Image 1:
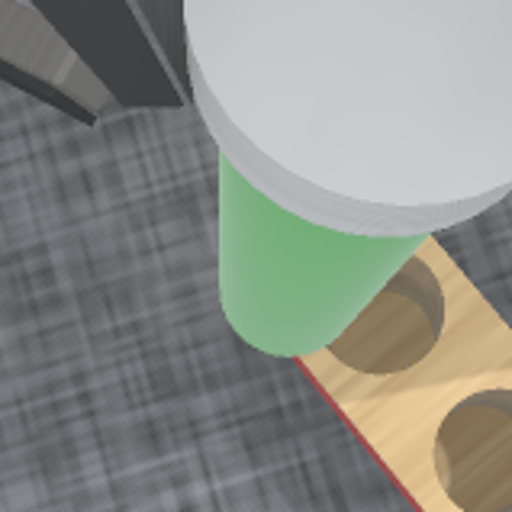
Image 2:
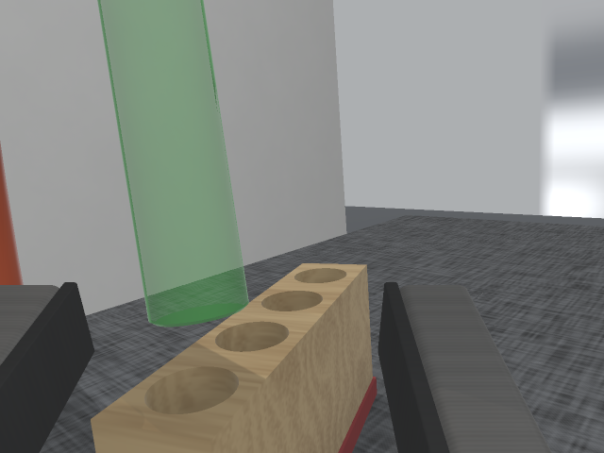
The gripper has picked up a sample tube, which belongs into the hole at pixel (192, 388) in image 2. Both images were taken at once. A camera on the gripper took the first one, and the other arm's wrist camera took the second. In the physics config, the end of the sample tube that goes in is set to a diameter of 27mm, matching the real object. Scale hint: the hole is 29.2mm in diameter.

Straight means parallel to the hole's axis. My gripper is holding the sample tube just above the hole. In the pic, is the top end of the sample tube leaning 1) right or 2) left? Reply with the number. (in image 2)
2
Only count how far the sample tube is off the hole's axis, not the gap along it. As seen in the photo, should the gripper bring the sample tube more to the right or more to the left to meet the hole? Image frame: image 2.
It should bring it more to the left.
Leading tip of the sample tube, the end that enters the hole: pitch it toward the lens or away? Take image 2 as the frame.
Away
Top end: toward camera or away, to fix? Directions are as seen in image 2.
toward
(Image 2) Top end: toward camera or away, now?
away
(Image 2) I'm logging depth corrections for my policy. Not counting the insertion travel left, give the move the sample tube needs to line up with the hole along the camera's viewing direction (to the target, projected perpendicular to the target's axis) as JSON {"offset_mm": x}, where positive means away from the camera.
{"offset_mm": 17}
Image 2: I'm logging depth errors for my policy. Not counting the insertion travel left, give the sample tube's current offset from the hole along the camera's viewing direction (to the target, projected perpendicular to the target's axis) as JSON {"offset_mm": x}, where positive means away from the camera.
{"offset_mm": -17}
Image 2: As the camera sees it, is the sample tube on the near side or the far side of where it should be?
the near side
